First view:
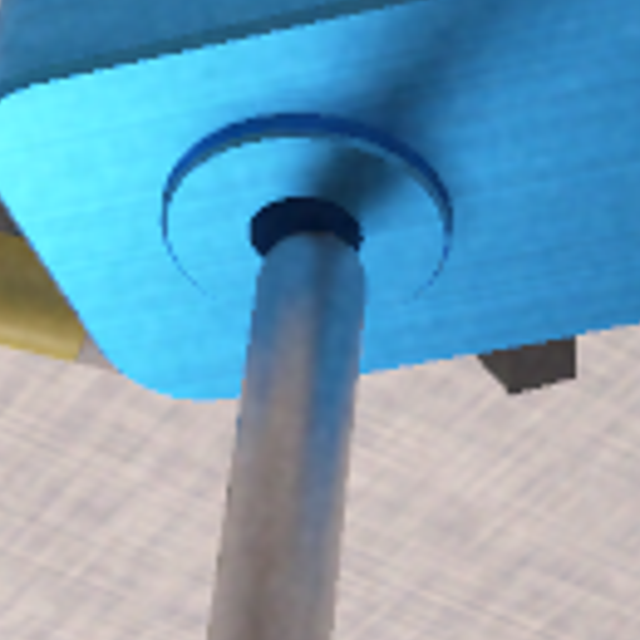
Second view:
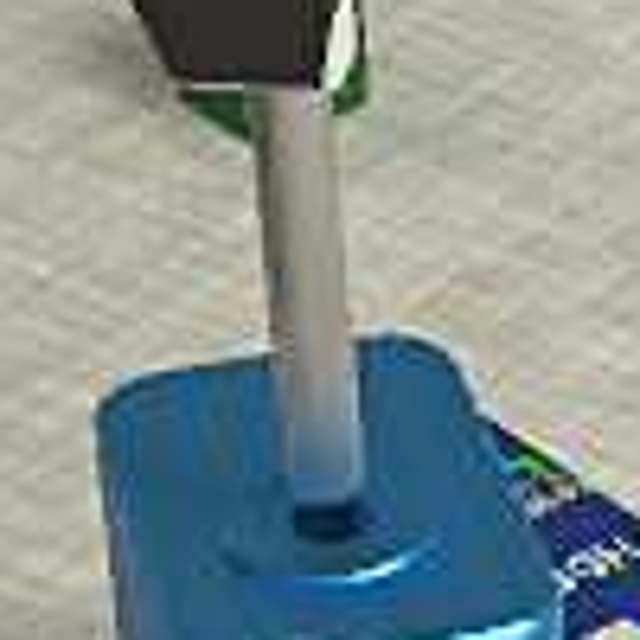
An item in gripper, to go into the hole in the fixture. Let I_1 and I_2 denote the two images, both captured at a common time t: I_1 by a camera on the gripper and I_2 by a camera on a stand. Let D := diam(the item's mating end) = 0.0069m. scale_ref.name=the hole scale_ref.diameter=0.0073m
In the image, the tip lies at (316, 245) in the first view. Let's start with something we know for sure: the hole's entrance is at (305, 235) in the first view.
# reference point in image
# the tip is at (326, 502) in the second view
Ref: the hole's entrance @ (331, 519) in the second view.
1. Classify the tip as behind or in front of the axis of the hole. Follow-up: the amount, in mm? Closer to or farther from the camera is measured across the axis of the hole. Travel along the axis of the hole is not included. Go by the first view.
In front, 0.5 mm
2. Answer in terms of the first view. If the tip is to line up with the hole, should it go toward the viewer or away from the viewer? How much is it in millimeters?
Away, 0.5 mm
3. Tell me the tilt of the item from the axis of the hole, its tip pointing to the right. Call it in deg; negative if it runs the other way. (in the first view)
+1.0
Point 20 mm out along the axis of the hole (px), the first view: (279, 494)
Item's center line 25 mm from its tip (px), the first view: (276, 581)
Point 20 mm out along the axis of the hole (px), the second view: (314, 318)
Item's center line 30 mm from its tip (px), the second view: (298, 199)
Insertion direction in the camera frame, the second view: [0.03, 0.84, 0.54]
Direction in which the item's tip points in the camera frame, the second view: [0.04, 0.83, 0.55]
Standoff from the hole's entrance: 1.2 mm
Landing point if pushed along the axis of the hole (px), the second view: (327, 514)
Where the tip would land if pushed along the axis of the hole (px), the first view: (318, 231)
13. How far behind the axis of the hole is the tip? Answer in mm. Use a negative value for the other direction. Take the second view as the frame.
+0.9
